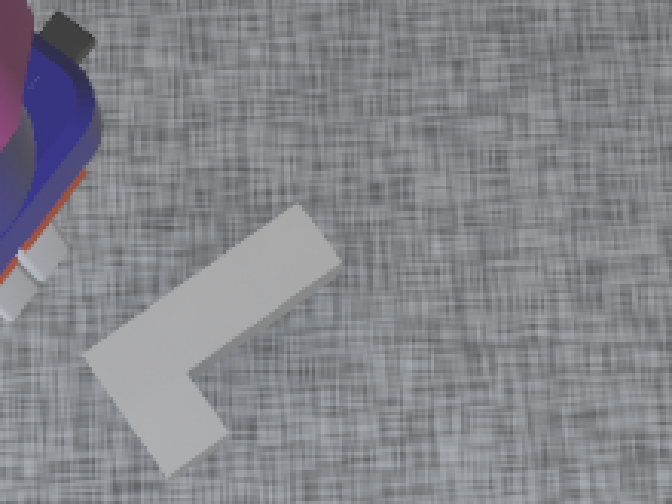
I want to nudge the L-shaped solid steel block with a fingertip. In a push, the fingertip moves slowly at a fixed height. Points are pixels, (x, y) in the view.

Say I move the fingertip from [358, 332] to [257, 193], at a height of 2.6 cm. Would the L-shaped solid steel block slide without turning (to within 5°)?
No
